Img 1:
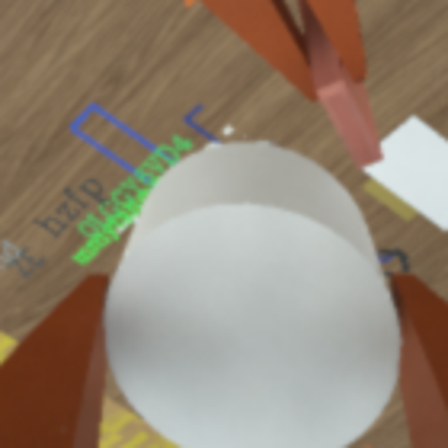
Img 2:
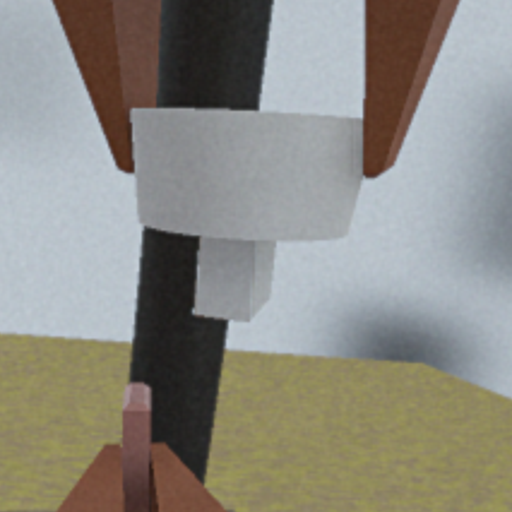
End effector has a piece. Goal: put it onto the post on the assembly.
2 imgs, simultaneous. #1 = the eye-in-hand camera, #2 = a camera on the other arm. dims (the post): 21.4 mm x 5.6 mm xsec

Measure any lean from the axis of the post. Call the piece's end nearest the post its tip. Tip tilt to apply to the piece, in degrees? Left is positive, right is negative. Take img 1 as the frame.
+4°
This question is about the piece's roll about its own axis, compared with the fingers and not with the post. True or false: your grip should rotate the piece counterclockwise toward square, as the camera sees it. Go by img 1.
False
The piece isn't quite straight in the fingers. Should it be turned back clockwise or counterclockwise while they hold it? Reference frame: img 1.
It should be turned back clockwise, 10 degrees.
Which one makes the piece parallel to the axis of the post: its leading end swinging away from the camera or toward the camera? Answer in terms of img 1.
Toward
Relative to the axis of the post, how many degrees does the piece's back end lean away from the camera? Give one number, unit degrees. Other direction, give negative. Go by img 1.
-4
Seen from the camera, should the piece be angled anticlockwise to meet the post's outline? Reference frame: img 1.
Yes
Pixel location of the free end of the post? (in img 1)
(352, 130)
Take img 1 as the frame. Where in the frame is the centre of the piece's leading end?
(254, 203)
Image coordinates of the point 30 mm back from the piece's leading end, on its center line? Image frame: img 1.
(252, 317)
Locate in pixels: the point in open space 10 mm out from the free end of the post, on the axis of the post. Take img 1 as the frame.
(359, 161)
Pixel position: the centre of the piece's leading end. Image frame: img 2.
(234, 306)
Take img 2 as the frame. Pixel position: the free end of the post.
(137, 392)
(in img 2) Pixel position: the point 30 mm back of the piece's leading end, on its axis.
(248, 151)
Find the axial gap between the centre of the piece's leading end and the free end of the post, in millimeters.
19.4 mm
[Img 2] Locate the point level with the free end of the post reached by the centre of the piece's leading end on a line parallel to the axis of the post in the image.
(230, 402)
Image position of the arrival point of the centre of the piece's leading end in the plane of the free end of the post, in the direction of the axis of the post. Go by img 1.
(247, 140)
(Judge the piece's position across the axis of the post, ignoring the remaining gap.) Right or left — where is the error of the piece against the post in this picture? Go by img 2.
Right
